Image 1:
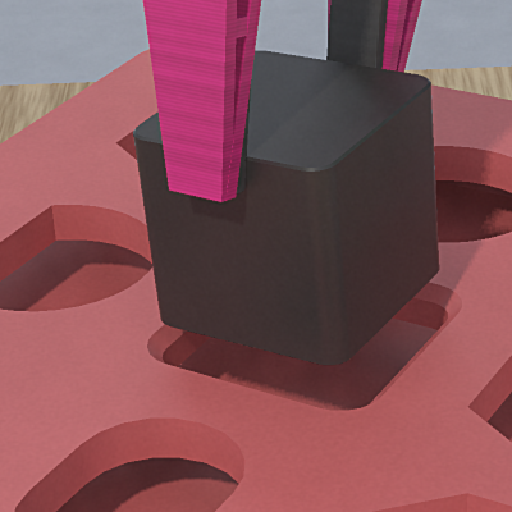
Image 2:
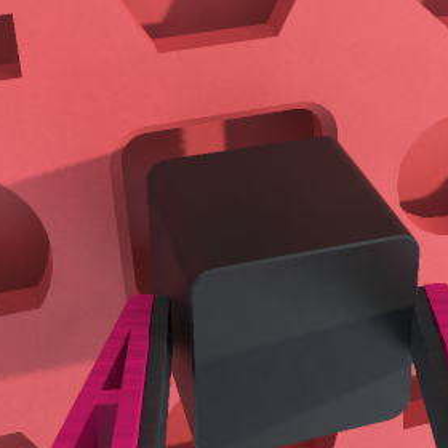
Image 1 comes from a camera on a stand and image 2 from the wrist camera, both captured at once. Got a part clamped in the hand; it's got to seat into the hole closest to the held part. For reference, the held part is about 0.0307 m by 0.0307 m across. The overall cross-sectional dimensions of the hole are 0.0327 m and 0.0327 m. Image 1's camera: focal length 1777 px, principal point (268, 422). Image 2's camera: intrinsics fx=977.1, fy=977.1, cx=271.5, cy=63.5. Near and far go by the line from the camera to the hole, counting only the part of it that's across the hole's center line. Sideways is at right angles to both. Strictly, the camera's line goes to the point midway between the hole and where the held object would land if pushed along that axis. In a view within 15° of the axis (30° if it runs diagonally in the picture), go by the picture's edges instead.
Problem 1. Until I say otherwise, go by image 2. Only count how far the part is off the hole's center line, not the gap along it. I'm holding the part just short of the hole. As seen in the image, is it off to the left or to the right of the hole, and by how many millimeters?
To the right, 1 mm
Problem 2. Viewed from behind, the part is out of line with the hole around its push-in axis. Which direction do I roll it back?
Counterclockwise
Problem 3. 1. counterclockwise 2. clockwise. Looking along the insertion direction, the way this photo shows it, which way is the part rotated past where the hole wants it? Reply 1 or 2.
2
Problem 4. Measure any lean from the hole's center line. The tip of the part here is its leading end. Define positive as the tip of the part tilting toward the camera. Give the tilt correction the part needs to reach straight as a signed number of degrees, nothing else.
-3
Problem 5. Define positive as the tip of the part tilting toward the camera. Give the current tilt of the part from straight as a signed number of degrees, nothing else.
3
